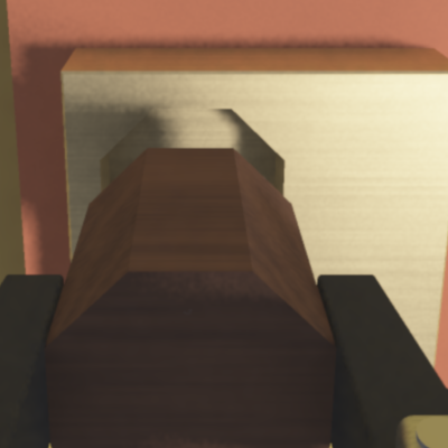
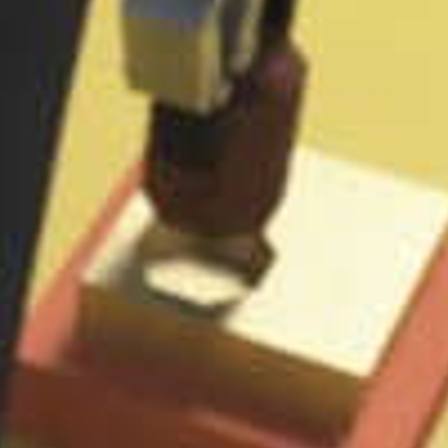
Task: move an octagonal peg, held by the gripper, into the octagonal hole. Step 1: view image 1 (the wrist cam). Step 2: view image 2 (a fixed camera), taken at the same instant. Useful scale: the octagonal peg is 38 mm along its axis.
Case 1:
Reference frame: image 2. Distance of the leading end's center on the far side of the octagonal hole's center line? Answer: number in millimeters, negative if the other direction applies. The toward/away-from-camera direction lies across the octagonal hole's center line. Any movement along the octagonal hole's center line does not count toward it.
0

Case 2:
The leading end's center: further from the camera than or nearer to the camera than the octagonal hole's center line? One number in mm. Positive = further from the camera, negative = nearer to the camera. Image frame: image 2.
0
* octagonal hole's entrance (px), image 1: [192, 195]
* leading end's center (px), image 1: [190, 242]
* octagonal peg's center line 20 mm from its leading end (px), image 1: [190, 312]
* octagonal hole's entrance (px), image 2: [205, 251]
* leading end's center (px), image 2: [213, 193]
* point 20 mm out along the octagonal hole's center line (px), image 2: [214, 185]
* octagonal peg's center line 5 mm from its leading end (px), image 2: [215, 177]
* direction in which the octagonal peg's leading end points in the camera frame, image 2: [0.02, 0.68, 0.73]
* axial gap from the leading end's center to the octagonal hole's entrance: 18 mm
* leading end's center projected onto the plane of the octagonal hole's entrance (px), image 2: [204, 252]
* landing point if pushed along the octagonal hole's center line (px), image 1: [190, 195]
